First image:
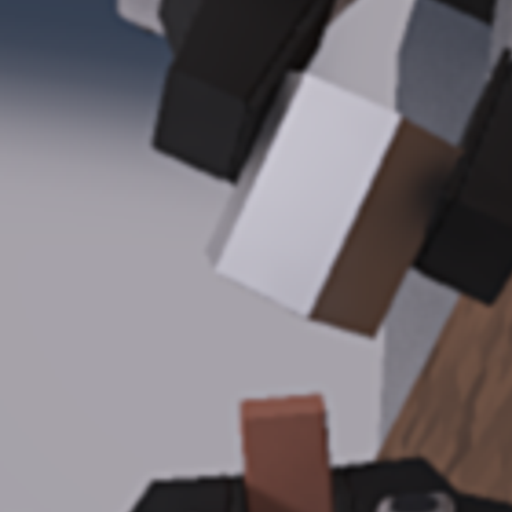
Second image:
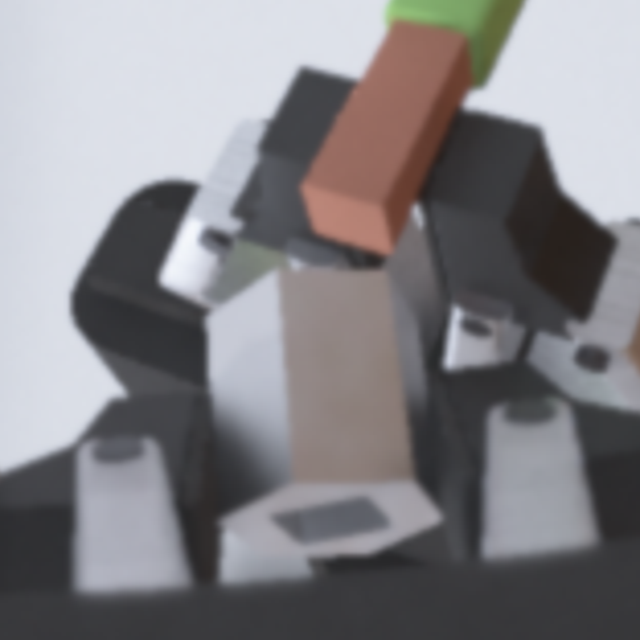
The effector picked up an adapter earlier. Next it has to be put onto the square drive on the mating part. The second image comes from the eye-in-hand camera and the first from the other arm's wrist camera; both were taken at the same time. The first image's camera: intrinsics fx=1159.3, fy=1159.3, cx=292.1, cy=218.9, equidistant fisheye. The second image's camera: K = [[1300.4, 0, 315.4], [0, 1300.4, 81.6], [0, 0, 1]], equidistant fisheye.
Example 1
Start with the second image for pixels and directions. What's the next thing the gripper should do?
Swing the adapter's tail end 27.7 degrees left and 11.3 degrees away from the camera, pivoting on its leading end. Roll it 9.4 degrees clockwise, as seen from its tail end. Shift the adapter 1.5 mm left and 0.7 mm away from the camera. Then push it straight on.
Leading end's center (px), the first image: (287, 297)
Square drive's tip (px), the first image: (281, 405)
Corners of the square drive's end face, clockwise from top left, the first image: (239, 400), (322, 392), (327, 411), (238, 419)
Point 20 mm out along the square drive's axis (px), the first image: (266, 226)
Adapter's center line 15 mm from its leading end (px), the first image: (345, 172)
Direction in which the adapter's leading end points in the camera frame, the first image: [-0.42, 0.91, 0.06]
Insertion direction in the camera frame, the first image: [0.08, 0.99, 0.06]
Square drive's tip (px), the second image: (347, 220)
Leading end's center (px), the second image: (313, 316)
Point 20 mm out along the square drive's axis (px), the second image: (266, 376)
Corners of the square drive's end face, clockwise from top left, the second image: (300, 183), (382, 207), (393, 256), (315, 232)
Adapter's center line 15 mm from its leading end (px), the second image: (325, 449)
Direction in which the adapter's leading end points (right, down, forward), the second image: [-0.08, -0.76, 0.64]
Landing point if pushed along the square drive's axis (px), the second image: (361, 224)
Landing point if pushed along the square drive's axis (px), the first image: (296, 404)
